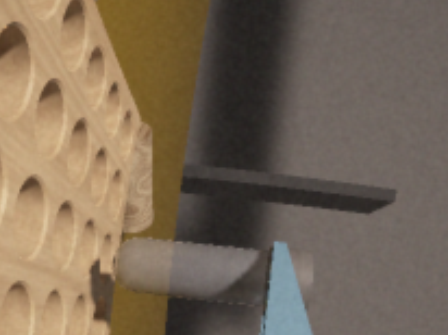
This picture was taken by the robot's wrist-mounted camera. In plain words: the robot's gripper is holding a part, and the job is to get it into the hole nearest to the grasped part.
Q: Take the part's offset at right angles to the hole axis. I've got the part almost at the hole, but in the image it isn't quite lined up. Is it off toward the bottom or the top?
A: bottom
